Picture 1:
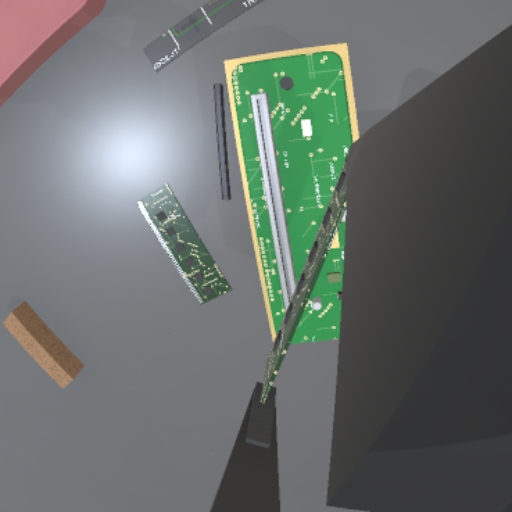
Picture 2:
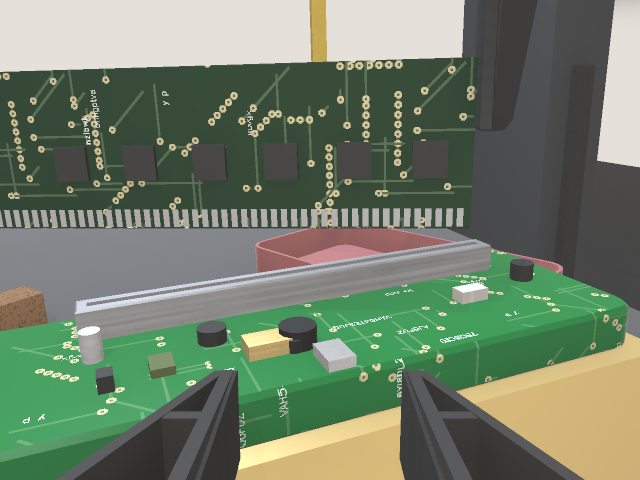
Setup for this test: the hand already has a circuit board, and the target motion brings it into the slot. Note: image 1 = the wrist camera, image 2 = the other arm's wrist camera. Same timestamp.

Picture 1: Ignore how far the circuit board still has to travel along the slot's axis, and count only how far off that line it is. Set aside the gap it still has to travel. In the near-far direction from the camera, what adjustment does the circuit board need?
Move it nearer the camera.

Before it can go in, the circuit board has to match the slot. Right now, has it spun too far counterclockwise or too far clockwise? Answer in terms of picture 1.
clockwise

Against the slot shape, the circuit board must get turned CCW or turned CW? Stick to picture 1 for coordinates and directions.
CCW

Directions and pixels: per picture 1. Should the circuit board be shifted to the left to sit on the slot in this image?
Yes

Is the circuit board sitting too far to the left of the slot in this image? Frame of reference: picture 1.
No
